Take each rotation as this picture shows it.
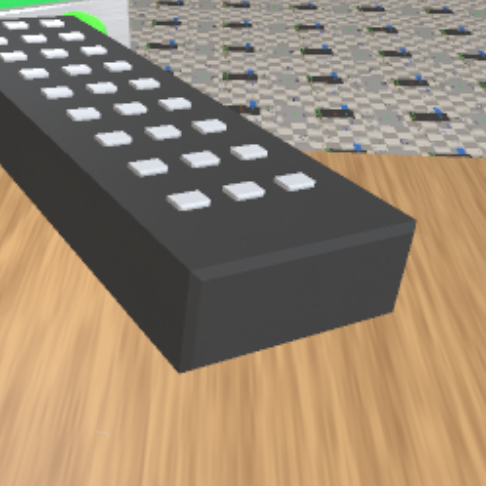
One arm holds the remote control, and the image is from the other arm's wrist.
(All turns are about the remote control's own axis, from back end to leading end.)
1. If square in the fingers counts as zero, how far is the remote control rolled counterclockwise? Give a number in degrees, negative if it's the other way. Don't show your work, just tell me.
-5
